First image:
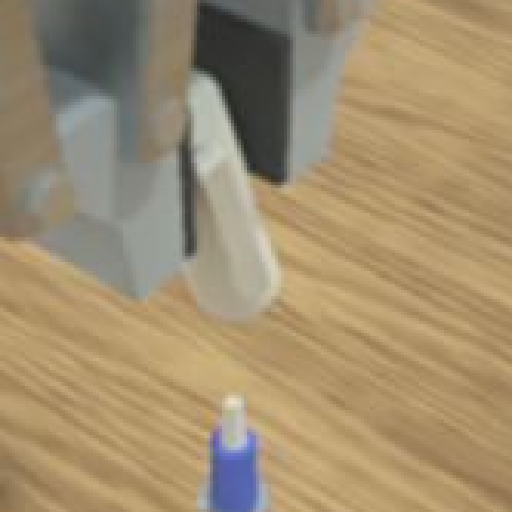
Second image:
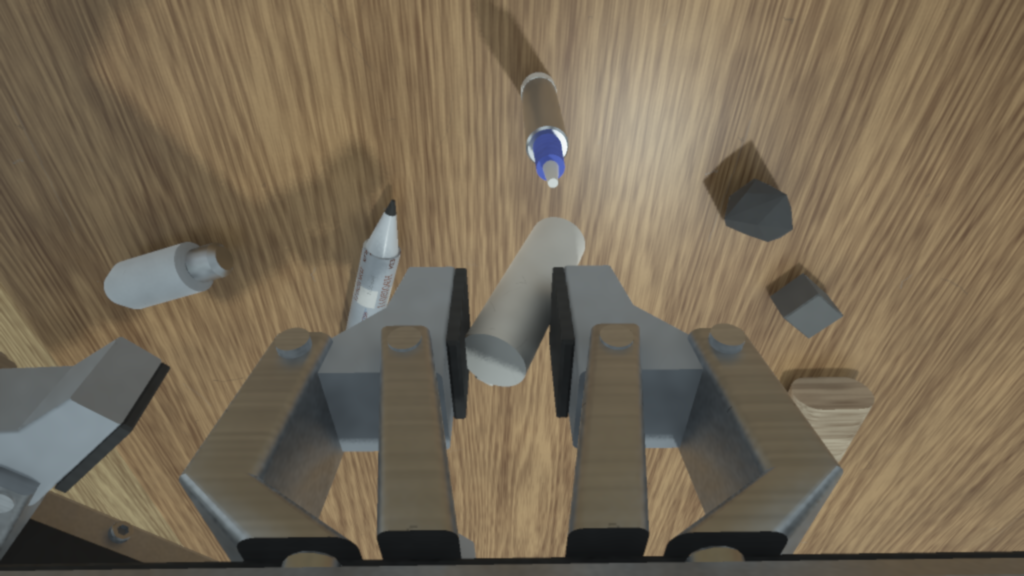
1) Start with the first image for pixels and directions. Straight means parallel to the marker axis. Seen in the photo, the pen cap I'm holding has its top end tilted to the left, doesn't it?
Yes
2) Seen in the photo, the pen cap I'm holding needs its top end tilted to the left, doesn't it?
No
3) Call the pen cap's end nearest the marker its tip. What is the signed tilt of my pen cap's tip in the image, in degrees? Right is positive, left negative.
12°
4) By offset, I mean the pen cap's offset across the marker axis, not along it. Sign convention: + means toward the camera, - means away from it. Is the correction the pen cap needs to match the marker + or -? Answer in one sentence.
The correction is -.
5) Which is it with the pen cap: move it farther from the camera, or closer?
Move it farther from the camera, 1.2 mm.
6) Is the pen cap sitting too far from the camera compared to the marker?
No
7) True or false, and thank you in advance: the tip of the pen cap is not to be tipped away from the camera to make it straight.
True
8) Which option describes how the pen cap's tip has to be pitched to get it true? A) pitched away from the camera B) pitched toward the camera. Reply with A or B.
B
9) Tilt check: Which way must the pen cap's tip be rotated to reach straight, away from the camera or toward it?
The tip must be rotated 19° toward the camera.
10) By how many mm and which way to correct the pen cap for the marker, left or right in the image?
0.7 mm left
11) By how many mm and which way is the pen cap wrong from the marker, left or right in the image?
0.7 mm right
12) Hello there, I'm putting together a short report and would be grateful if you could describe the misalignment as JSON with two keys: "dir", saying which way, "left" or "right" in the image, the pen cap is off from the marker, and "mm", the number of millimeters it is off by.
{"dir": "right", "mm": 0.7}
